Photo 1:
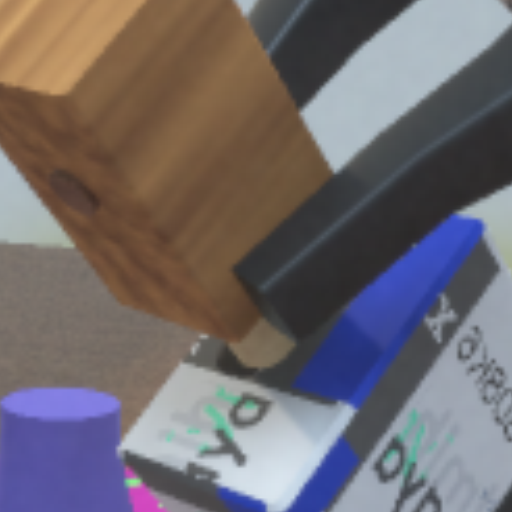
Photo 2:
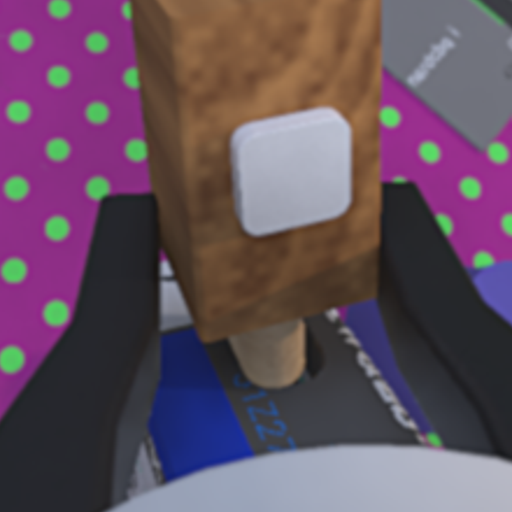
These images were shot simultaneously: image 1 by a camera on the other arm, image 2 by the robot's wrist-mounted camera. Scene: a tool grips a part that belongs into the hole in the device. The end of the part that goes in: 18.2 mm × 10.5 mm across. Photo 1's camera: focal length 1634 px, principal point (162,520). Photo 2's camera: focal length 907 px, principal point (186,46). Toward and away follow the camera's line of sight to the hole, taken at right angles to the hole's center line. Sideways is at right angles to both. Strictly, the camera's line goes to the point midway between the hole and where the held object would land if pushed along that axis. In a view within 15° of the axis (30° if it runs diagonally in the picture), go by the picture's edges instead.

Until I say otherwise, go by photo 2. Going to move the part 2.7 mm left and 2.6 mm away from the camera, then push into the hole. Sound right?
Not yet. That move goes the wrong way. Tilt the part's back end 2° right, pivoting on its leading end. Shift the part 2.7 mm right and 2.6 mm away from the camera. Then slide it straight in.
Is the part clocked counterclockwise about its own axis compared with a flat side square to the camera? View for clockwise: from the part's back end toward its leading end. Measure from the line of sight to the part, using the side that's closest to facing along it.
Yes
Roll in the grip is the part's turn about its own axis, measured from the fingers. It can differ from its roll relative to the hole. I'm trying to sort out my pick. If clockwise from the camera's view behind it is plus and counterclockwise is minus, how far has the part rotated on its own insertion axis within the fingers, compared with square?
-14°
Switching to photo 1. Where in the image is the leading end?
(281,327)
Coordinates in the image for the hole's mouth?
(262,331)
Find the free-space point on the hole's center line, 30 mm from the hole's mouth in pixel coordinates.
(175,209)
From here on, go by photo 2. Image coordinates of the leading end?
(265,350)
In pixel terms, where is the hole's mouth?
(280,341)
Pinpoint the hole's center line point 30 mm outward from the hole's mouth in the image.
(280,196)
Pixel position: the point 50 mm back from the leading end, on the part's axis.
(250,92)
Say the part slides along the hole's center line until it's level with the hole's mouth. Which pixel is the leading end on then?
(265,352)
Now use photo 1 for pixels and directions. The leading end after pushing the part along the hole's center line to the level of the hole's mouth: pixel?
(282,328)
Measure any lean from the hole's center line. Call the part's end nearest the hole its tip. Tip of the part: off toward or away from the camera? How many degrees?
Away, 2°
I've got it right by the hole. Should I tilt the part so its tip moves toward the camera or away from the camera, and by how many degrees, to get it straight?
Tip toward the camera, 2°
